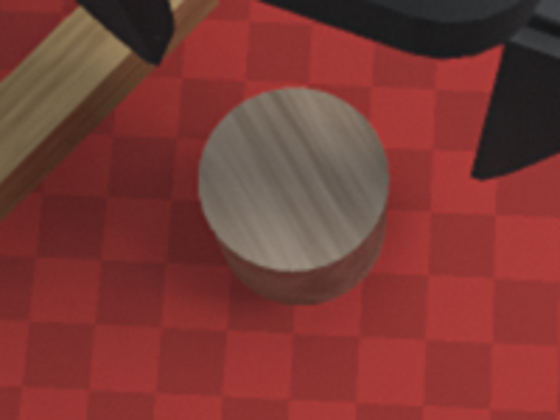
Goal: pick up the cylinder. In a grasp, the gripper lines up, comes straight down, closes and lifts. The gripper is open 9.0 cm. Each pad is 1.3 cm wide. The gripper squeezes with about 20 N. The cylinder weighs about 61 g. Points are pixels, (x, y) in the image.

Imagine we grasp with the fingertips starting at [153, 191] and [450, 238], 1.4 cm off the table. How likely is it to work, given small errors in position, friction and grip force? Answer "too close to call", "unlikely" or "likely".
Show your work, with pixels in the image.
Way in: clear.
The fingers overlap it by 3.4 cm from their tips.
Width at the pads: 5.1 cm
Once gripped, the pads press on it head-on.
Weight: about 61 g
Center of mass: [298, 202], 0.1 cm horizontally from the middle of where it's gripped
The pads can hold that.
Answer: likely
